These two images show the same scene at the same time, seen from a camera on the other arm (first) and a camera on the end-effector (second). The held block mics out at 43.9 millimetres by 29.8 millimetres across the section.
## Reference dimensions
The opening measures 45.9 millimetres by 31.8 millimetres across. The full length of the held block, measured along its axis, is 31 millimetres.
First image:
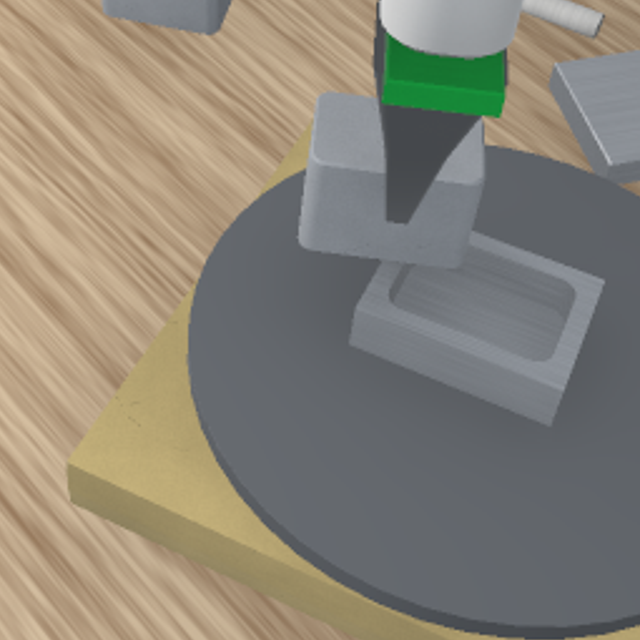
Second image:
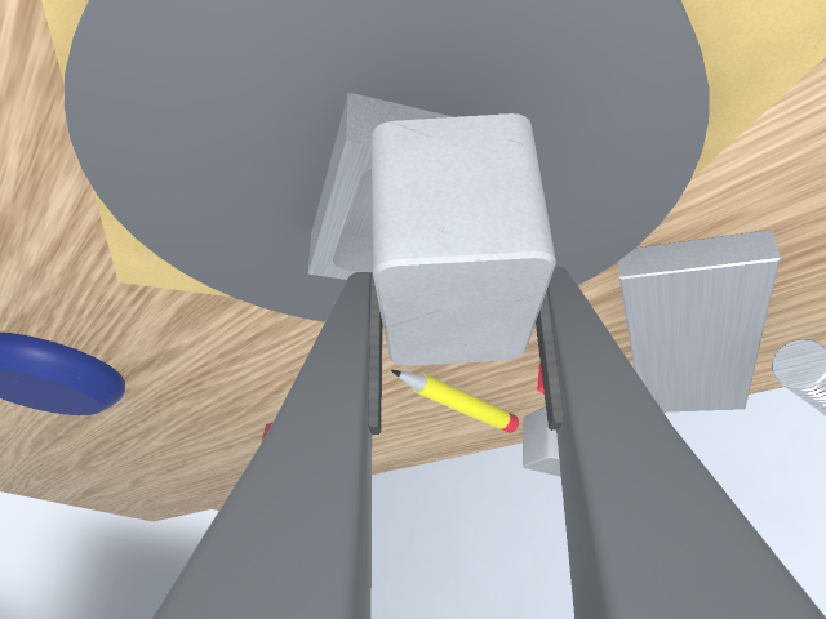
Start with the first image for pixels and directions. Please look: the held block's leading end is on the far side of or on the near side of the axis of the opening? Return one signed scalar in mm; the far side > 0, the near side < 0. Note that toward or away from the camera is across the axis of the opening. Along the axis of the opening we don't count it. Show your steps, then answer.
The first image: leading end at [381, 222], opening at [483, 294]
The second image: leading end at [449, 192], opening at [403, 232]
Let g be the gap along the axis, d the offset away from the first image's camera, and s the offset to the right in the first image
s ≈ -30.7 mm
In the first image it looks 10.9 mm out along the axis: 0.69 g + 0.72 d + 0.05 s = 10.9
In the second image it looks 9.8 mm across the axis (right is positive): 0.99 d - 0.11 s = 9.8
Solving: g = 11.3 mm, d = 6.5 mm
So: 6.5
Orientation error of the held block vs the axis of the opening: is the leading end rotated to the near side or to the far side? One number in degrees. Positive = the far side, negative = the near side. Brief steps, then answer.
If it were straight, the held block would be seen about 46° from end-on
It's seen about 48° from end-on
Its rear end leans 48 - 46 = 2° to the far side, so its leading end points to the near side
So: -2
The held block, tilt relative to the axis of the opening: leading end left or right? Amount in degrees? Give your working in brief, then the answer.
Leading end at [381, 222]
10 mm back along its center line: [387, 195]
If it were straight, that would be at [386, 195]
The difference has a component of 0.3 px right
At about 3.79 px/mm, that's 0.3 / 3.79 = 0.1 mm
Its rear end leans asin(0.1 / 10) = 1° that way, so its leading end points left
So: 1° left
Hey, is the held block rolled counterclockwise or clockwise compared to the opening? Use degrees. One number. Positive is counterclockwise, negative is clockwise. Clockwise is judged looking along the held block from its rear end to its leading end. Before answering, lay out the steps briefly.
Across its leading end, its midline runs from [303, 212] to [459, 232]
Matched to the opening, that would run from [310, 195] to [455, 250]
So it's rolled about 19° counterclockwise
So: 19
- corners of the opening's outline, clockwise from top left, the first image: [423, 227], [580, 286], [548, 367], [382, 302]
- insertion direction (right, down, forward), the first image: [-0.08, 0.72, 0.69]
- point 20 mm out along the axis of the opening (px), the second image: [404, 297]
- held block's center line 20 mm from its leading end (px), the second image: [456, 272]
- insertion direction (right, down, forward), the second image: [-0.01, -0.89, 0.46]
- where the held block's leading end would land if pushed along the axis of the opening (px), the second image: [447, 152]
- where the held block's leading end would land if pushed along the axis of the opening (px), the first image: [376, 250]
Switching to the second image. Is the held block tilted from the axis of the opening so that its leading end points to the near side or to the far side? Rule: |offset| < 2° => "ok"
ok
